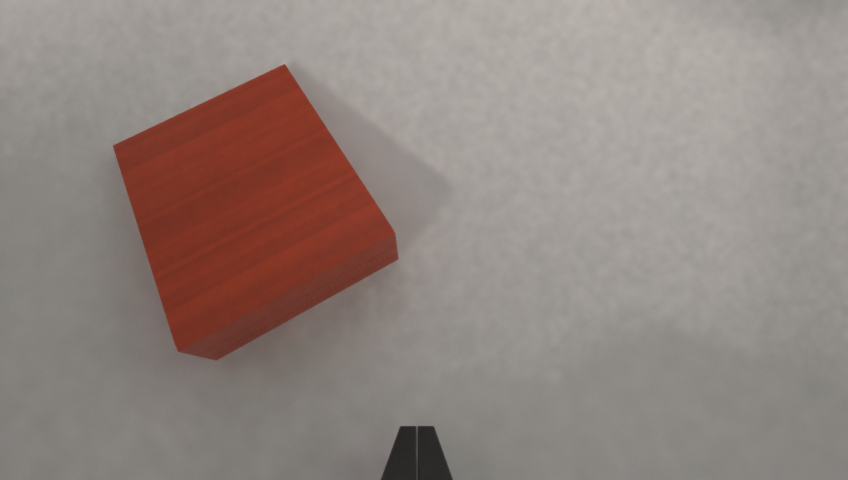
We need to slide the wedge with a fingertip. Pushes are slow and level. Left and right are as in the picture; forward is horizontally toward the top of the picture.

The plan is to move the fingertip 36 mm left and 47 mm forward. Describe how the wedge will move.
It slides along with almost no turn.
